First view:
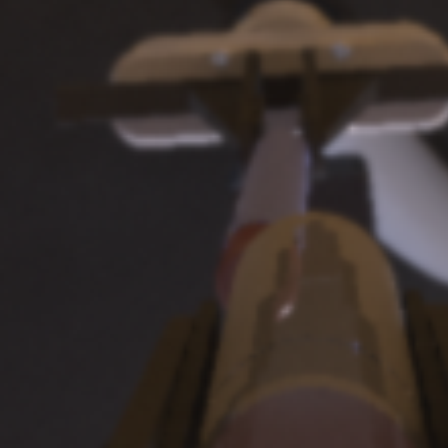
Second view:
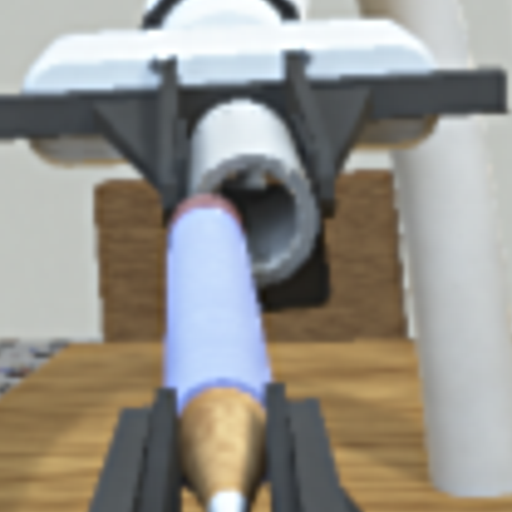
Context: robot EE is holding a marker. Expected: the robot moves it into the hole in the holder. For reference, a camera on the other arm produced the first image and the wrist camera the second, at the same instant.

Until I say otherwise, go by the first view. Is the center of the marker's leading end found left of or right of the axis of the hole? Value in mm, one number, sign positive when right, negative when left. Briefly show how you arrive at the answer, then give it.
Leading end at (257, 284), hole at (313, 296)
Gap along the axis ≈ 7.7 mm
Pushed straight in, it lands at (254, 304)
Its miss has a component of 59.1 px left
Scale that way ≈ 8.04 px/mm
Offset = 59.1 / 8.04 = 7.4 mm
=> -7.4
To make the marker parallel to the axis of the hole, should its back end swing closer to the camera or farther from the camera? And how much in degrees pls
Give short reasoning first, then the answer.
Leading end at (257, 284)
50 mm back along its center line: (273, 197)
If it were straight, that would be at (270, 191)
The difference has a component of 5.5 px farther from the camera
At about 5.95 px/mm, that's 5.5 / 5.95 = 0.9 mm
Its back end leans asin(0.9 / 50) = 1° that way, so its leading end points closer to the camera
=> Closer, 1°
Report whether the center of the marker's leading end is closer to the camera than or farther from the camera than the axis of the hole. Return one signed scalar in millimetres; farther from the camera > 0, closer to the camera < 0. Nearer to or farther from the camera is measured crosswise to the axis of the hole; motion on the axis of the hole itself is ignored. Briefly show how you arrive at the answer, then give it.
Leading end at (257, 284), hole at (313, 296)
Gap along the axis ≈ 7.7 mm
Pushed straight in, it lands at (254, 304)
Its miss has a component of 13.3 px farther from the camera
Scale that way ≈ 8.32 px/mm
Offset = 13.3 / 8.32 = 1.6 mm
=> 1.6
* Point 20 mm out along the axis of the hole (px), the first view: (313, 249)
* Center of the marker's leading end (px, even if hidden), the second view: (205, 230)
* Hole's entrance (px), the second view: (252, 219)
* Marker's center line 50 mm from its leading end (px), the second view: (213, 326)
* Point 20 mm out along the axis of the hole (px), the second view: (258, 252)
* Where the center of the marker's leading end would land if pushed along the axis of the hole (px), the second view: (205, 218)
